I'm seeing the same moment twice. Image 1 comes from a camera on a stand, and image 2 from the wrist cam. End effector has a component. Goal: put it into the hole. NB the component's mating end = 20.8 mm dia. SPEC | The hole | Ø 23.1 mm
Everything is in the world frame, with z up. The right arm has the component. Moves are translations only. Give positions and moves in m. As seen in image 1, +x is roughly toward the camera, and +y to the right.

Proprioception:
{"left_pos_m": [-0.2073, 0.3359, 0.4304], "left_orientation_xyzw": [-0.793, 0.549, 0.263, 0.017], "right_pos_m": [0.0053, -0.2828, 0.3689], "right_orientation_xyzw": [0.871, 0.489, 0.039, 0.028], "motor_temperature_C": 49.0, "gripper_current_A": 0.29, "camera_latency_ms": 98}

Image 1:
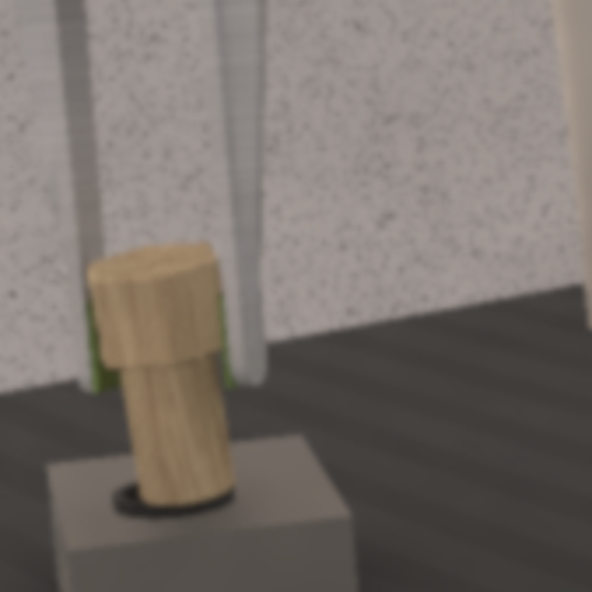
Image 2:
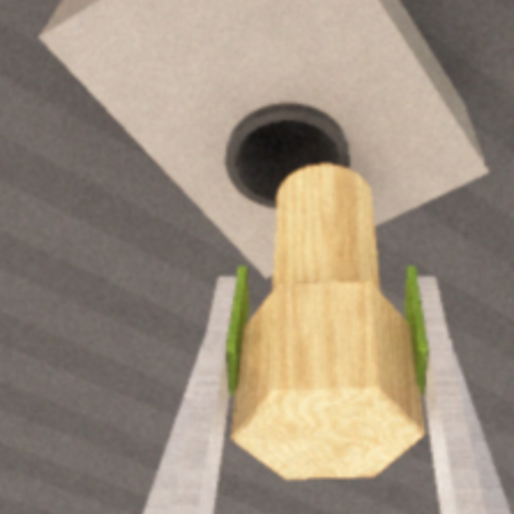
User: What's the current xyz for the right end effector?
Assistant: [0.0053, -0.2828, 0.3689]

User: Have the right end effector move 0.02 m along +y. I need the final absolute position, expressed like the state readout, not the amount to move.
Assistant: [0.0053, -0.2628, 0.3689]
